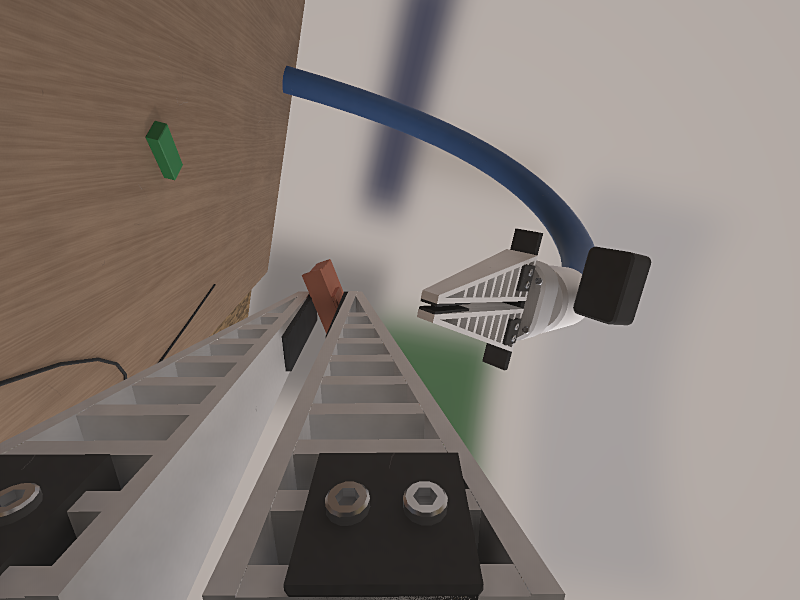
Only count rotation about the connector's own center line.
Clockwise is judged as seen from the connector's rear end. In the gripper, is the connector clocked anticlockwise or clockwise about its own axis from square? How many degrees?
Anticlockwise, 18 degrees
